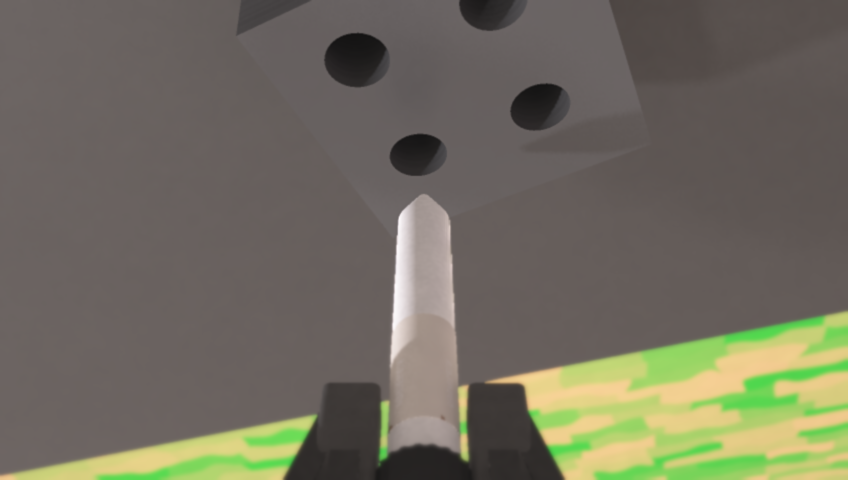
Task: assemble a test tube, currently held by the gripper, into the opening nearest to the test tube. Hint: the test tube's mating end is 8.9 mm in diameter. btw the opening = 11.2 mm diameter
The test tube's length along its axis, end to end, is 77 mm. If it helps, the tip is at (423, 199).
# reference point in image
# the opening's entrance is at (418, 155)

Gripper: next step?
Tilt the test tube's rear end 3° right and 15° away from the camera, pivoting on its tip. Then slide it straight in.
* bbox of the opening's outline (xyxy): [389, 133, 447, 176]
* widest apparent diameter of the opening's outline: 58 px
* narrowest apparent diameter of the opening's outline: 42 px
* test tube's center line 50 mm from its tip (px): (423, 401)
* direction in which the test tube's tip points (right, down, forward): [0.00, -0.56, 0.83]
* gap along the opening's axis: 12 mm
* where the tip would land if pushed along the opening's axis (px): (419, 154)
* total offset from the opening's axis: 0 mm
